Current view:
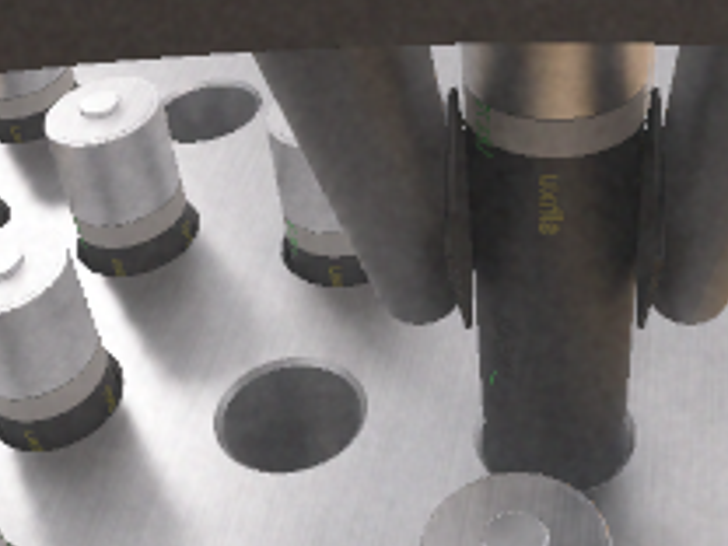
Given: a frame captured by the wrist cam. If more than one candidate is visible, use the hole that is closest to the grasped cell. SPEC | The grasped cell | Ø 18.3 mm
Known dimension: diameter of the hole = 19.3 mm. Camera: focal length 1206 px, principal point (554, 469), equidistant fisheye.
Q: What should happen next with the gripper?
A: It's lined up and straight, so guide it straight in.
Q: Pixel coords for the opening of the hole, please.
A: (554, 433)
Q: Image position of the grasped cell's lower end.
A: (554, 407)
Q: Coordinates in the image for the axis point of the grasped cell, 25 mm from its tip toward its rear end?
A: (554, 256)
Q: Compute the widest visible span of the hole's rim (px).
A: 148
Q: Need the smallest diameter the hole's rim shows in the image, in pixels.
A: 112
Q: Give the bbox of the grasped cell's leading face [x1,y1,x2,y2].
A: [482, 356, 626, 462]
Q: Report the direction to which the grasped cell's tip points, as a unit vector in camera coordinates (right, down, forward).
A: [0.00, 0.63, 0.77]
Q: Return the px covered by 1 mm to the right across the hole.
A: 7.7
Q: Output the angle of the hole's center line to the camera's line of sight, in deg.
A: 41
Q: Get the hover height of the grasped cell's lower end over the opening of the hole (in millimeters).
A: 5
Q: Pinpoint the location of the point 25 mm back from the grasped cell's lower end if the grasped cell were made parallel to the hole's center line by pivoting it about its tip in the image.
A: (554, 256)
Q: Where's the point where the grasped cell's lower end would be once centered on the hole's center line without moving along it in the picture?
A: (554, 407)
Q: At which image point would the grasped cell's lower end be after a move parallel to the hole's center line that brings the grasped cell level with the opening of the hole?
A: (554, 432)
